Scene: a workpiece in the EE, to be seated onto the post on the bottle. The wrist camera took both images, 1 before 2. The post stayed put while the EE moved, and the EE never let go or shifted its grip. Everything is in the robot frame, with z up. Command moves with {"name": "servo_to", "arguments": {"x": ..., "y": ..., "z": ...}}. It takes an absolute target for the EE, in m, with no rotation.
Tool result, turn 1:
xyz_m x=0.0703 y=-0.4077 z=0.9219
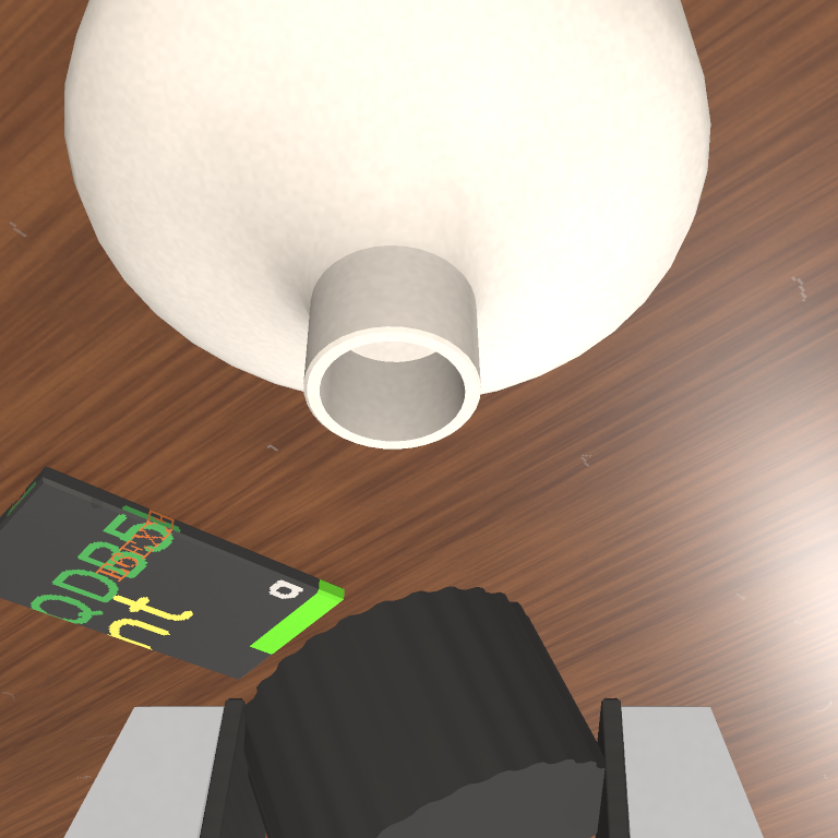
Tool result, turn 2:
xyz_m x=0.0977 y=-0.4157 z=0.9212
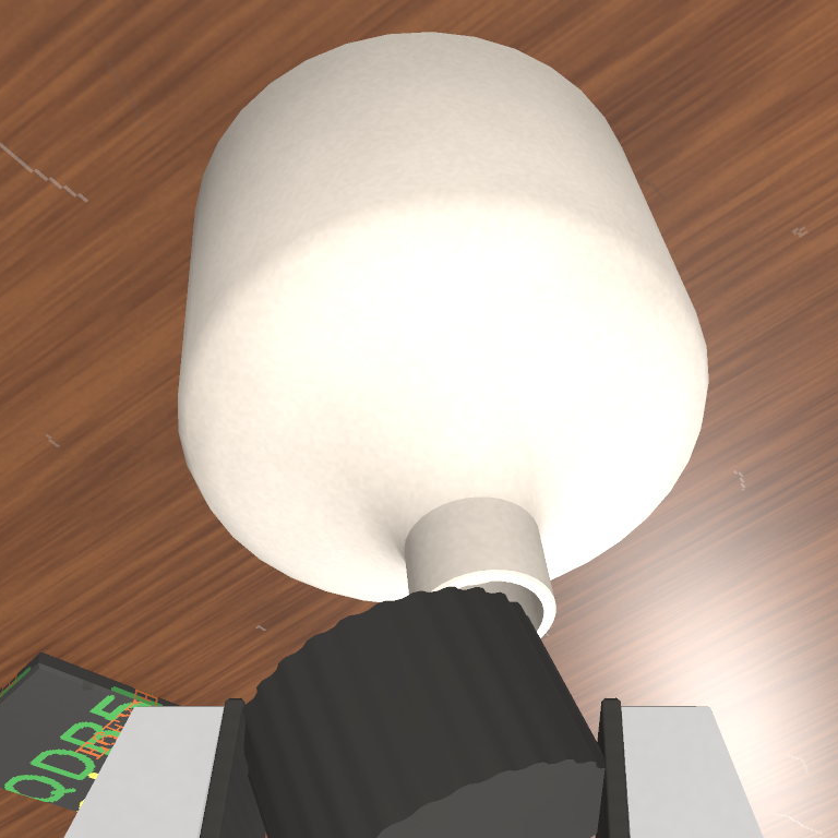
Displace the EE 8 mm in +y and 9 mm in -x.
{"name": "servo_to", "arguments": {"x": 0.0887, "y": -0.4077, "z": 0.9212}}
